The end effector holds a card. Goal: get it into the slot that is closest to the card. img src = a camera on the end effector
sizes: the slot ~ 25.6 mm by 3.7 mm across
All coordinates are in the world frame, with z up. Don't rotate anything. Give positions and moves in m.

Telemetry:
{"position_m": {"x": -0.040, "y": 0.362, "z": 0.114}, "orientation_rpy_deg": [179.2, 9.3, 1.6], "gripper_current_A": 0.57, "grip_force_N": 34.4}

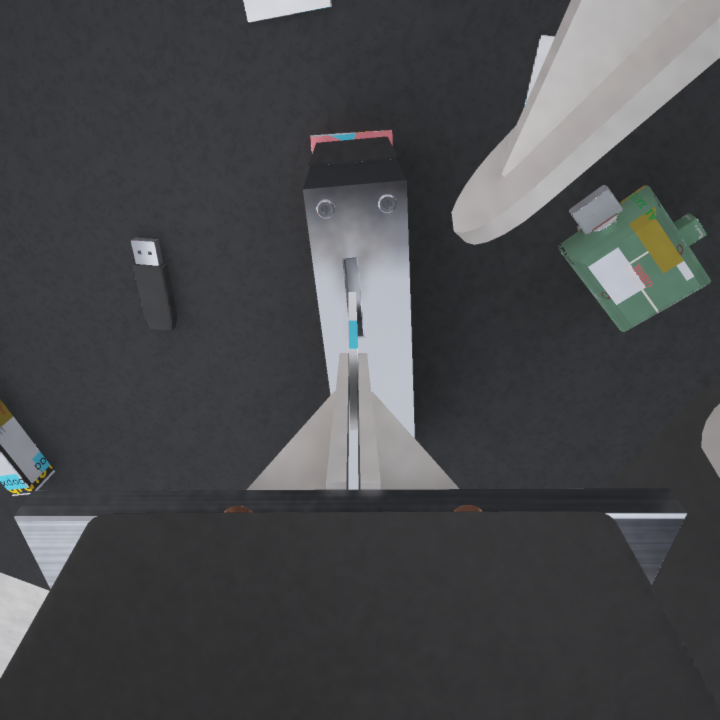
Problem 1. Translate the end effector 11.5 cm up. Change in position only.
{"x": 0.000, "y": 0.000, "z": 0.115}
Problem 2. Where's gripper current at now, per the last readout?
0.57 A
